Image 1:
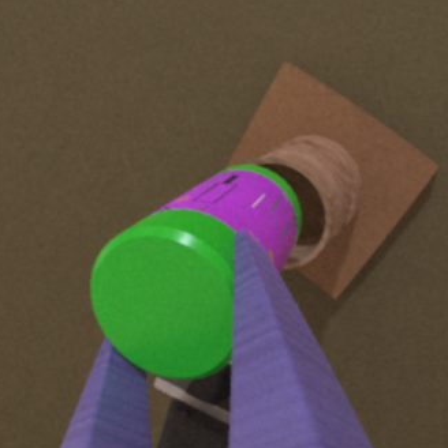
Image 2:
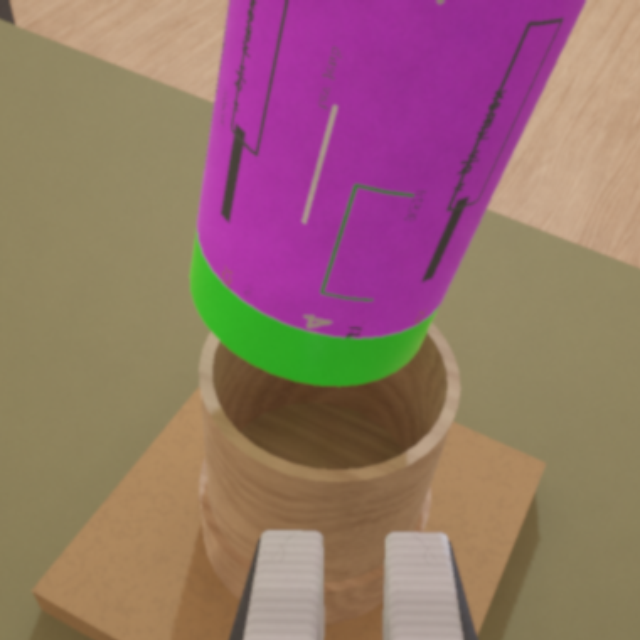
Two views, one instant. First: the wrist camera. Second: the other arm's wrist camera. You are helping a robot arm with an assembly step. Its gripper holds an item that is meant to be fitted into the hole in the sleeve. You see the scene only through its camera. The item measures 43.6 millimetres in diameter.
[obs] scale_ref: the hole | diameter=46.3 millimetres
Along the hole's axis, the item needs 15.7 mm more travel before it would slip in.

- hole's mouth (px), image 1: [274, 214]
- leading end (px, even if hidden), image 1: [250, 215]
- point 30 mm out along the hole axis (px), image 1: [247, 235]
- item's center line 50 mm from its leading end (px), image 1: [212, 256]
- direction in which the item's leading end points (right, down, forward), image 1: [0.38, -0.38, 0.85]
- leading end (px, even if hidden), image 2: [309, 300]
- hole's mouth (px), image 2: [331, 369]
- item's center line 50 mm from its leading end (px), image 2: [390, 35]
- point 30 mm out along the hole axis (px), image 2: [346, 254]
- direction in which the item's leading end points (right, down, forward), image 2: [-0.24, 0.63, 0.74]
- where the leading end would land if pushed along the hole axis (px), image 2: [304, 356]
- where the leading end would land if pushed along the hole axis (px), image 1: [264, 206]
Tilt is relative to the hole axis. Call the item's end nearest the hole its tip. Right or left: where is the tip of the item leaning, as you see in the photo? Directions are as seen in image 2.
left
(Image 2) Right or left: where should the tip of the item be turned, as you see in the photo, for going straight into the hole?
right
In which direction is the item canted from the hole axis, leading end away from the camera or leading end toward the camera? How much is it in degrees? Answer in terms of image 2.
toward, 3°
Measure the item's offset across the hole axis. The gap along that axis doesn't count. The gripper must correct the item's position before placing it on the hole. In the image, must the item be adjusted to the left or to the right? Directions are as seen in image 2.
To the right
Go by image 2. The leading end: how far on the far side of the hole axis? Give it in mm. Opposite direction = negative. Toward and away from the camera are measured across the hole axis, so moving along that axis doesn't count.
2.7
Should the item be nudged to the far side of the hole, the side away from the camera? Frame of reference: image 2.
No
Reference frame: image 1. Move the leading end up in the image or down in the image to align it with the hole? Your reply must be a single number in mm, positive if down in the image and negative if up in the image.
3.0
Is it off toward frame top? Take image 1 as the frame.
Yes
